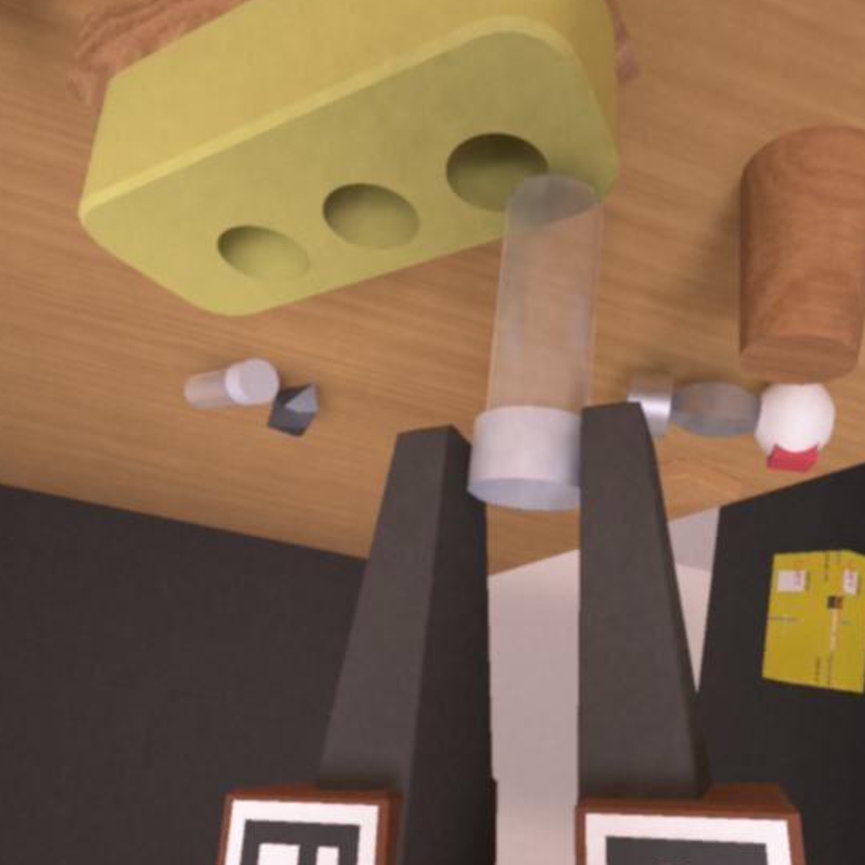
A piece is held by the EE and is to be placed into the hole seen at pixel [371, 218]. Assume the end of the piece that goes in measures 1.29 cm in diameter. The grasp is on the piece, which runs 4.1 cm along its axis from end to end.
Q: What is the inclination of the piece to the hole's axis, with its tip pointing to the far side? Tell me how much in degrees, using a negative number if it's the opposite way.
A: -5

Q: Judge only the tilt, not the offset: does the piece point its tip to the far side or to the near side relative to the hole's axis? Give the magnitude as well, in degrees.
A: Near side, 5°

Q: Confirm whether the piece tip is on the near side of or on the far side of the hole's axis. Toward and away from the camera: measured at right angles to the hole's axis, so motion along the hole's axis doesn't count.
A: Near side

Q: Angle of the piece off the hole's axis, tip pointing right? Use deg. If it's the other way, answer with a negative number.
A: +4

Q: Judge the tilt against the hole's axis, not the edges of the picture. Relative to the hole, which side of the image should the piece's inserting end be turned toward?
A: Left
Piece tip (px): [555, 202]
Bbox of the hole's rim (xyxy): [322, 183, 419, 249]
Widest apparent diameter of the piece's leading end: 86 px
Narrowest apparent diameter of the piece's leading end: 56 px
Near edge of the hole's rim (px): [366, 183]
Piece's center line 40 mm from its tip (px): [531, 489]
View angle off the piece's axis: 53°
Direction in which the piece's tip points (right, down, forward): [0.08, -0.97, 0.22]
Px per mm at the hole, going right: 7.2
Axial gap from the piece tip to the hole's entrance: 1 mm
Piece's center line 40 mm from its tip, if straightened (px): [557, 484]
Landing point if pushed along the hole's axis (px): [555, 195]
